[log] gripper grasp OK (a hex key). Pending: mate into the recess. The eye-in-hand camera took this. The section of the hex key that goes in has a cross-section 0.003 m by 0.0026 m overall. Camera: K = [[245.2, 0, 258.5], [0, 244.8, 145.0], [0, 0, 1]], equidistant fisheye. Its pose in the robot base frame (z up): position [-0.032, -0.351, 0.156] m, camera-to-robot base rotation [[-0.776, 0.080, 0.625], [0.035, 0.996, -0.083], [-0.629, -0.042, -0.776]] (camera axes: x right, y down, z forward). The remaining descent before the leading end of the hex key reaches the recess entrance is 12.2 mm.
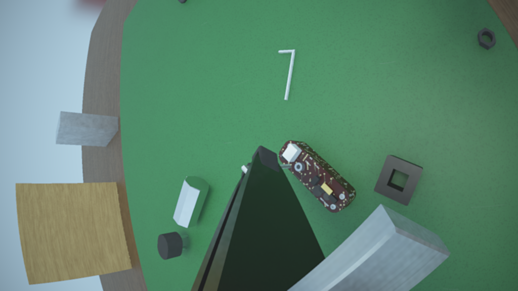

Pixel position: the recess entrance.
[298, 166]

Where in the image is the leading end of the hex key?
[289, 166]

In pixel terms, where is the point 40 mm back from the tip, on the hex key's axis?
[252, 168]

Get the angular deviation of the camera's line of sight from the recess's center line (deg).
30°

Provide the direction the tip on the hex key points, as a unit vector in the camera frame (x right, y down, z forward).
[0.62, 0.03, 0.78]

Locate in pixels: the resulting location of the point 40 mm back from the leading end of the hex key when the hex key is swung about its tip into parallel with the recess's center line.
[251, 167]

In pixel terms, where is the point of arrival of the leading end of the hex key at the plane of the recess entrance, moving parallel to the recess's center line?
[298, 165]

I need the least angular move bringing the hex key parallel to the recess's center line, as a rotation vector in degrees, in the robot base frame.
[1, 1, 0]

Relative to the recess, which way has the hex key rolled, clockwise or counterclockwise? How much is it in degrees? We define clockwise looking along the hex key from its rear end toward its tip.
Hard to tell from this view: somewhere between 26° clockwise and 39° counterclockwise. I'd look again from closer, or from another side.

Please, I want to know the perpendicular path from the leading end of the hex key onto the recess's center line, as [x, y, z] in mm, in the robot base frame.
[-0.2, 1.0, 0.0]

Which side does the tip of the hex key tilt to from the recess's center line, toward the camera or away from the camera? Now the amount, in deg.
away, 1°

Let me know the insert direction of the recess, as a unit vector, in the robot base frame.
[0.00, 0.00, -1.00]
